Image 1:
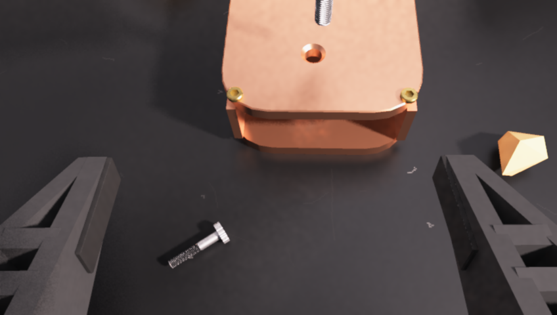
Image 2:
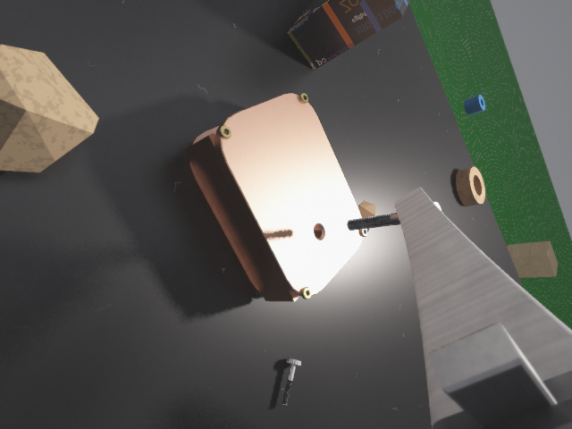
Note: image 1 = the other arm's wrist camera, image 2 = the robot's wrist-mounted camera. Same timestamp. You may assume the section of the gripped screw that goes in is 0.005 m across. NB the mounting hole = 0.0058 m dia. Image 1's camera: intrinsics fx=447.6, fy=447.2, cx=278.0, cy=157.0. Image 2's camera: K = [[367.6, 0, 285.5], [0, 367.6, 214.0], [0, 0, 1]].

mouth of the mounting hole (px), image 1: x=313, y=53
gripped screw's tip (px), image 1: x=322, y=20
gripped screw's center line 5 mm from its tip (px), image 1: x=323, y=8
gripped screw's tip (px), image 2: x=349, y=225
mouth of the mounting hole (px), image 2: x=319, y=231
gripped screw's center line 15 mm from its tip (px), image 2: x=380, y=221
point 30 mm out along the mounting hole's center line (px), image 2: x=375, y=222
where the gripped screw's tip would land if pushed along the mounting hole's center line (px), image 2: x=322, y=229
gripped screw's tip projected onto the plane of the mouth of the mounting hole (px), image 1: x=321, y=54

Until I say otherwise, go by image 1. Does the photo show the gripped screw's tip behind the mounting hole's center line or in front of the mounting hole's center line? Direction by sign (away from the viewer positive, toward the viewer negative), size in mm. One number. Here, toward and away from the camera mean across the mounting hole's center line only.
-0.4

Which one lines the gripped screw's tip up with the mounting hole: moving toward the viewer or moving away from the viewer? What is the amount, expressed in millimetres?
away, 0.4 mm
